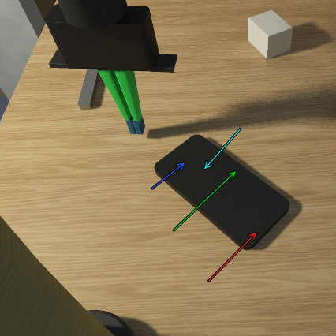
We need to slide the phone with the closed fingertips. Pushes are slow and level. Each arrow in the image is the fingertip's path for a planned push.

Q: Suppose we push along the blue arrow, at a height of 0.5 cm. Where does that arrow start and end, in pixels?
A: From (152, 188) to (183, 163)

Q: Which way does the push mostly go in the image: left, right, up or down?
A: right

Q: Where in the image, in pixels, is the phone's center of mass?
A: (219, 186)

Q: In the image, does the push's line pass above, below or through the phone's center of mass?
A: Above it

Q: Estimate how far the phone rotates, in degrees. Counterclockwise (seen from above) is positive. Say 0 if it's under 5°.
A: -22
